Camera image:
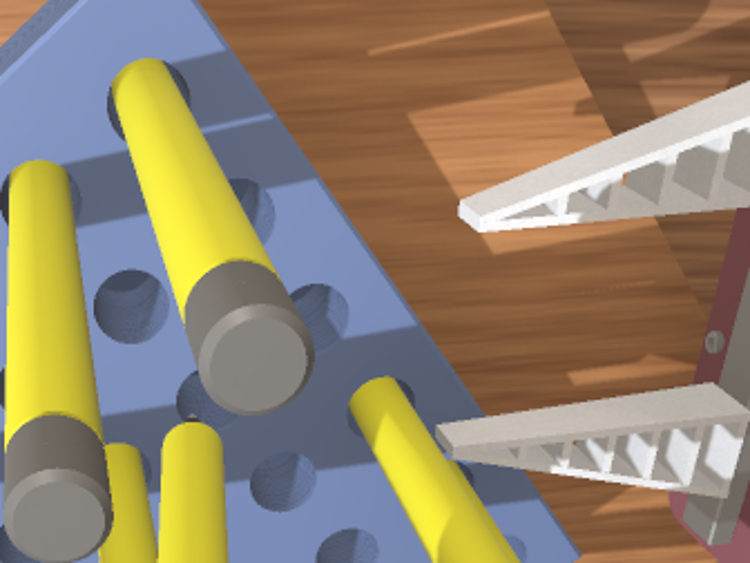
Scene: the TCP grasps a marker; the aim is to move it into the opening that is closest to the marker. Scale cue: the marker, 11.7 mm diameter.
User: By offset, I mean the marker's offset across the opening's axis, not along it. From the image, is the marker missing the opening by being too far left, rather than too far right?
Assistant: Yes

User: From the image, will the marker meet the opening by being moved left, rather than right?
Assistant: No

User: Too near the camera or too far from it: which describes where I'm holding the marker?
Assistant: Too near the camera.

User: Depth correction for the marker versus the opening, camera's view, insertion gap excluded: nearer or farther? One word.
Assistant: farther

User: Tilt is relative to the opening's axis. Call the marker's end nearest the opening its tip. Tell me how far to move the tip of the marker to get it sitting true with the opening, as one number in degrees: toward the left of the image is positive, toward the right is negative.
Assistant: 7°
